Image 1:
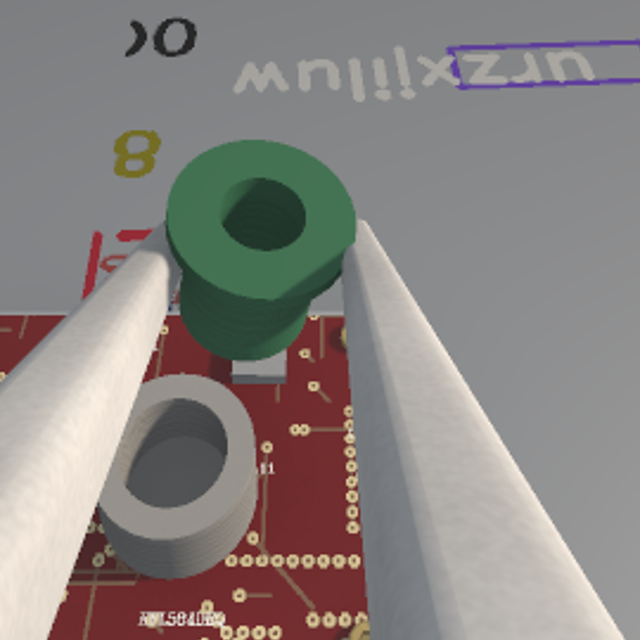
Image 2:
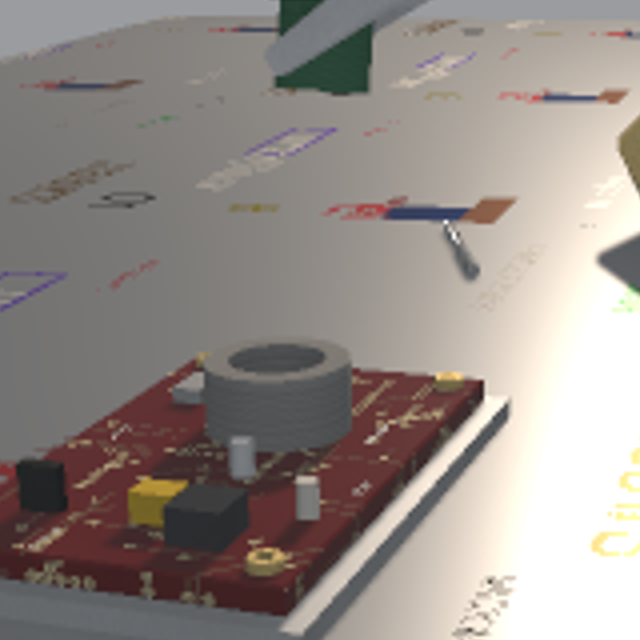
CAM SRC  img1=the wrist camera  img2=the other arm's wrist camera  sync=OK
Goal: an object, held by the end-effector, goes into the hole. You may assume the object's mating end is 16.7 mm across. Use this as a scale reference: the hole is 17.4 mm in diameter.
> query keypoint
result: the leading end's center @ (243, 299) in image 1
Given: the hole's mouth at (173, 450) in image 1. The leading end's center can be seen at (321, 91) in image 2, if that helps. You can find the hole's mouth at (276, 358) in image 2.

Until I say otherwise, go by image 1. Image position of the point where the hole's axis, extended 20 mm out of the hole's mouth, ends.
(162, 378)
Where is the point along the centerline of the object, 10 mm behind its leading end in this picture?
(254, 252)
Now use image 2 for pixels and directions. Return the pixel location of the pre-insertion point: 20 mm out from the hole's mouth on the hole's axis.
(272, 248)
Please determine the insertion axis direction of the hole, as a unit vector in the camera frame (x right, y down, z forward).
[0.02, 0.96, 0.29]
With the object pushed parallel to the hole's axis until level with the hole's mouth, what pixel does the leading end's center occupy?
(330, 339)
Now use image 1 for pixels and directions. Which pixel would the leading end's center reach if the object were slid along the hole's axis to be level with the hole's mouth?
(255, 482)
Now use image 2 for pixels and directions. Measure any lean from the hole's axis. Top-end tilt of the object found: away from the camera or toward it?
The top end is tilted 8° away from the camera.
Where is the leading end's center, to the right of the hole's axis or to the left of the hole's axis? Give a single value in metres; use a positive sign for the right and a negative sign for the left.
+0.0097
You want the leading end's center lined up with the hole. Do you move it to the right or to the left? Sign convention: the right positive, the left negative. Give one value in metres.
-0.0097
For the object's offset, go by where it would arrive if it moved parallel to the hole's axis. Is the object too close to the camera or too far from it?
Too far
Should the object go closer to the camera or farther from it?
Closer
